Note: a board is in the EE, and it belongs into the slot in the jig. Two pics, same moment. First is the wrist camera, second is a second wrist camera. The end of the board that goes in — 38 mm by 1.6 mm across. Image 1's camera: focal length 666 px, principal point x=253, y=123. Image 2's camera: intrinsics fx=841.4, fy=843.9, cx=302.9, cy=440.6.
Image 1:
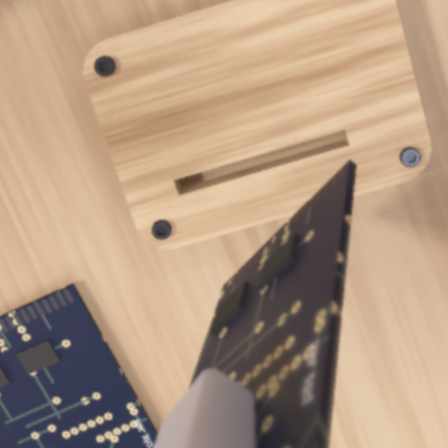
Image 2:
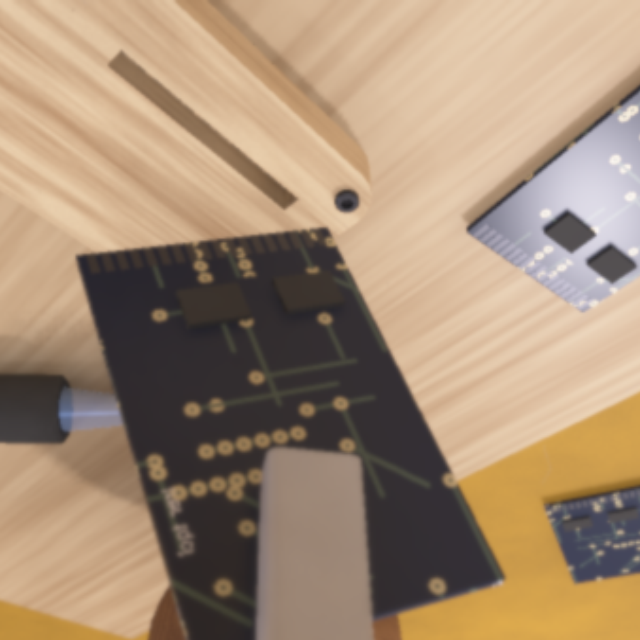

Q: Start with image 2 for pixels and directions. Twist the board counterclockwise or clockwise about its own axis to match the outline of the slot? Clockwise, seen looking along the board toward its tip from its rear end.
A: clockwise

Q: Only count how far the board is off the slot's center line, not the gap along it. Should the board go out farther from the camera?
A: Yes

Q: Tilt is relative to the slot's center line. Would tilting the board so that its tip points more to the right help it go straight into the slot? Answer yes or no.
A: yes

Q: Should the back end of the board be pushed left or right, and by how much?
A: Left, 20°

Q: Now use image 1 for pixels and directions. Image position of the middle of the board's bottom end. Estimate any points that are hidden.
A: x=285, y=228

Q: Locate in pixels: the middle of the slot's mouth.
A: x=261, y=162

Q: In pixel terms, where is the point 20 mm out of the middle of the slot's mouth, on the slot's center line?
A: x=264, y=189

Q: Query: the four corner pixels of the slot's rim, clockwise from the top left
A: x=173, y=180, x=345, y=129, x=349, y=145, x=178, y=195

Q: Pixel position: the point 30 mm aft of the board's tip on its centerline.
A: x=254, y=355

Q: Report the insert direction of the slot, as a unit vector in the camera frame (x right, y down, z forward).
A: [-0.02, -0.20, 0.98]

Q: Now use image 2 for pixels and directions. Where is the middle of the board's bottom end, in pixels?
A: x=207, y=243

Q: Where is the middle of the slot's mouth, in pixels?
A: x=210, y=137

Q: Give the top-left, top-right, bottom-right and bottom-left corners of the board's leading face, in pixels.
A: x=75, y=253, x=326, y=225, x=324, y=233, x=76, y=262

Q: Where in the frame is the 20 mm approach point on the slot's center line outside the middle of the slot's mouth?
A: x=202, y=216

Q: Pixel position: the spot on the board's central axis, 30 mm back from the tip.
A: x=272, y=405

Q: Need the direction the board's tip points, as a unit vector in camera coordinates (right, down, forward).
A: [-0.34, -0.81, 0.48]

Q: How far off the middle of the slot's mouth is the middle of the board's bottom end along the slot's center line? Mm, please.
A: 31.4 mm

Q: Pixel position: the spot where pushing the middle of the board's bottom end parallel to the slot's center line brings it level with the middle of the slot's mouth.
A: x=219, y=112

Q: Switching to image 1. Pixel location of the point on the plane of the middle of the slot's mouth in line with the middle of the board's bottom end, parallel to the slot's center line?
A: x=276, y=179

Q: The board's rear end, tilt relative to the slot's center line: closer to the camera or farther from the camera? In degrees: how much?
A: farther, 14°

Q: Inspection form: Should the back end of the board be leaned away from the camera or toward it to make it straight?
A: The back end should be leaned 14° toward the camera.
